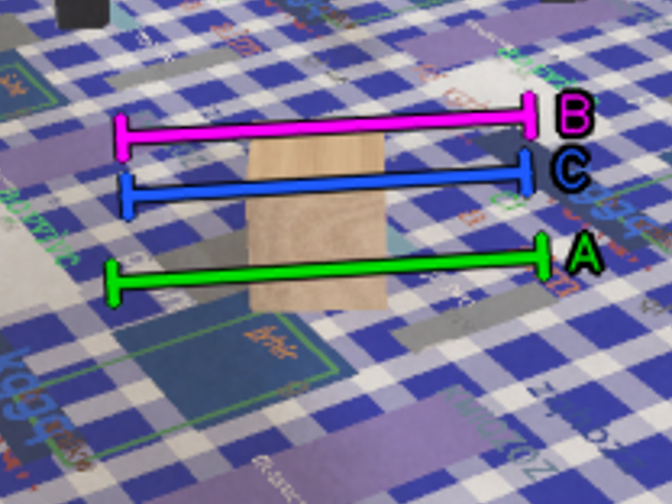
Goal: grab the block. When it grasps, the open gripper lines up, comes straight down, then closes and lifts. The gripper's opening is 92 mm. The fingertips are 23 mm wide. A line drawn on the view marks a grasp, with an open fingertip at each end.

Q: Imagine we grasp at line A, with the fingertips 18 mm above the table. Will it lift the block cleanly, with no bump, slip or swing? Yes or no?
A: No
